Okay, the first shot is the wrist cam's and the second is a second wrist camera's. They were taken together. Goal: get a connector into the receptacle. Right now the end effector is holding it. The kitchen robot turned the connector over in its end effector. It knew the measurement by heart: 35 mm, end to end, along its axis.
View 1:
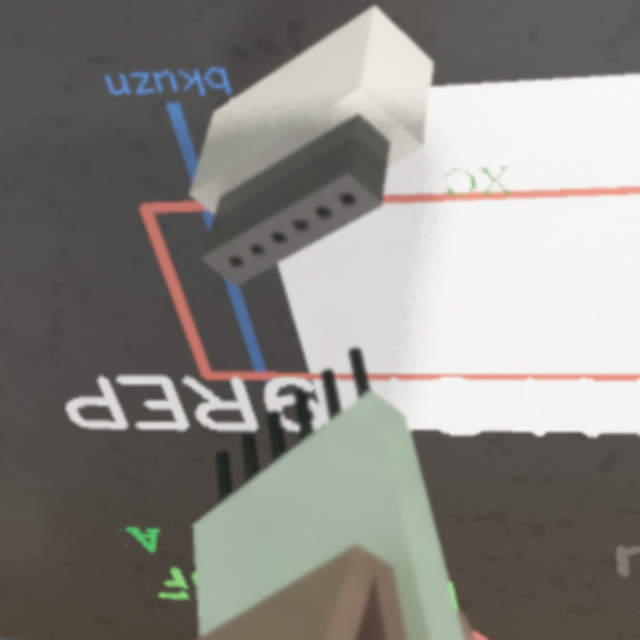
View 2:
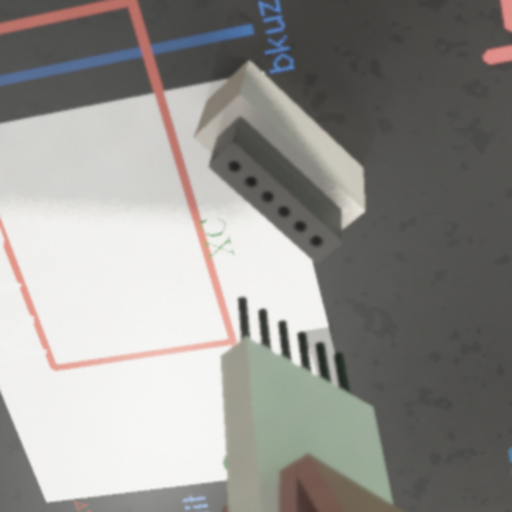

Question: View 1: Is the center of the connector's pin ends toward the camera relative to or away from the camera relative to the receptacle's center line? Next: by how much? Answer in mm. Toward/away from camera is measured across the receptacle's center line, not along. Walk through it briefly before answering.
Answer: View 1: tip at x=287, y=404, receptacle at x=289, y=232
View 2: tip at x=291, y=328, receptacle at x=275, y=204
Let g be the gap along the axis, d the offset away from view 1's camera, and s the offset to the right in view 1
s ≈ 3.3 mm
In view 1 it looks 15.9 mm out along the axis: 0.73 g + 0.68 d - 0.01 s = 15.9
In view 2 it looks 4.1 mm across the axis (right is positive): -1.0 d + 0.01 s = 4.1
Solving: g = 25.6 mm, d = -4.1 mm
So: Toward, 4.1 mm

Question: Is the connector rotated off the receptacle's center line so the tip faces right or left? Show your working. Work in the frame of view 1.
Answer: Tip at x=287, y=404
10 mm back along its center line: x=299, y=487
If it were straight, that would be at x=270, y=497
The difference has a component of 27.0 px right
At about 11.35 px/mm, that's 27.0 / 11.35 = 2.4 mm
Its rear end leans asin(2.4 / 10) = 14° that way, so its tip points left
So: Left

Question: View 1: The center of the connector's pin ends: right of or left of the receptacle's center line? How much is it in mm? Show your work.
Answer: Tip at x=287, y=404, receptacle at x=289, y=232
Gap along the axis ≈ 25.6 mm
Pushed straight in, it lands at x=322, y=213
Its miss has a component of 29.3 px right
Scale that way ≈ 9.01 px/mm
Offset = 29.3 / 9.01 = 3.3 mm
So: Right, 3.3 mm

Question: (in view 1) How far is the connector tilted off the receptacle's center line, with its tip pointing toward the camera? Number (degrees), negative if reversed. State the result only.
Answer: -11

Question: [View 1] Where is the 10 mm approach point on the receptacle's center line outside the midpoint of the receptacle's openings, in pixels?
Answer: x=274, y=300

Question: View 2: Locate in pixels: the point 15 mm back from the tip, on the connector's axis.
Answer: x=306, y=432

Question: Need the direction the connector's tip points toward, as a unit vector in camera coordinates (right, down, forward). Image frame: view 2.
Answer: [-0.08, -0.60, 0.79]

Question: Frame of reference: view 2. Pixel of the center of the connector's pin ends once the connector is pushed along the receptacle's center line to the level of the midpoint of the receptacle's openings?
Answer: x=299, y=226
